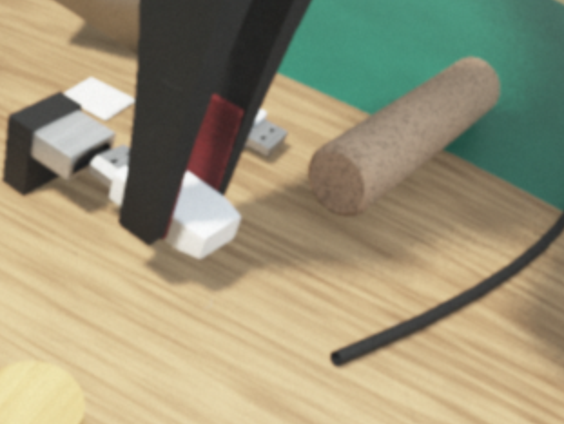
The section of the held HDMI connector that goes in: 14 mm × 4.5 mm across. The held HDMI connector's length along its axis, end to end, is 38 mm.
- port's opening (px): x=92, y=156
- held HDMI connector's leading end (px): x=108, y=156
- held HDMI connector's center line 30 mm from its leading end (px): x=196, y=219
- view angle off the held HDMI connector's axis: 60 degrees
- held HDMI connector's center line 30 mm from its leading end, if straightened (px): x=201, y=217

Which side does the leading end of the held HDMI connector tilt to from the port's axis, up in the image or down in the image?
up

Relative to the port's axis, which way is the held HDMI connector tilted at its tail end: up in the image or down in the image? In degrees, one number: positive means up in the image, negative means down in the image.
-2

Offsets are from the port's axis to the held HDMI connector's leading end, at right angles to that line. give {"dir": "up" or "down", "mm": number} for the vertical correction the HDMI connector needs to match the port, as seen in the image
{"dir": "down", "mm": 2.4}

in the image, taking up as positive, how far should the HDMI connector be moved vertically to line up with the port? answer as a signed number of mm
-2.4 mm

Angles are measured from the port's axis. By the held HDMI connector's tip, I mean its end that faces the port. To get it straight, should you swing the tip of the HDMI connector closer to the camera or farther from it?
closer

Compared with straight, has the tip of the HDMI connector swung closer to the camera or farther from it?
farther
